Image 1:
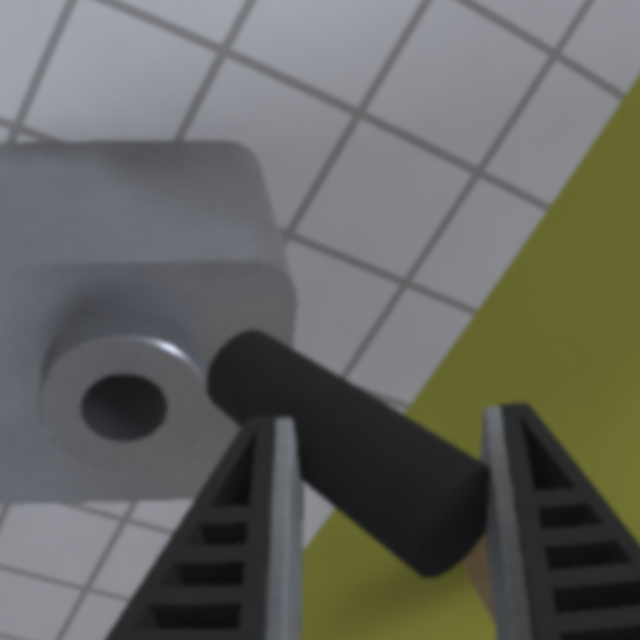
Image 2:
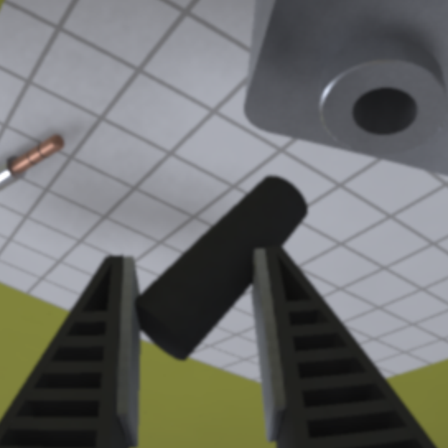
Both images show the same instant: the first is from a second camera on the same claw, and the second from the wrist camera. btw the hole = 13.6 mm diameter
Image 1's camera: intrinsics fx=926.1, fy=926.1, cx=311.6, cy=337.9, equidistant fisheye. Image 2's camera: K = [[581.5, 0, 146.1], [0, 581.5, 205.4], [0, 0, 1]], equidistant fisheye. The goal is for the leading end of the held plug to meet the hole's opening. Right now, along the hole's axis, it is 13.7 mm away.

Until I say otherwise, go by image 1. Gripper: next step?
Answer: Swing the held plug's tail end 32 degrees left and 2 degrees farther from the camera, pivoting on its tip. Shift the held plug 17 mm left and 16 mm farther from the camera. Then slide it straight in.
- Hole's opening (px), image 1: (124, 408)
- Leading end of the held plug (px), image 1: (241, 370)
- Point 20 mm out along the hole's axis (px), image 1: (125, 499)
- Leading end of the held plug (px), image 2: (284, 198)
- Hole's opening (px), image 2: (385, 112)
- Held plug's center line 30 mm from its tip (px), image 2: (188, 300)
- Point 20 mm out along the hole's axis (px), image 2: (392, 191)
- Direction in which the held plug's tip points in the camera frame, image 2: [0.68, -0.62, 0.40]
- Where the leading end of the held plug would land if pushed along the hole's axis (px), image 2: (287, 147)
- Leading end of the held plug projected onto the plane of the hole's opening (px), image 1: (231, 313)
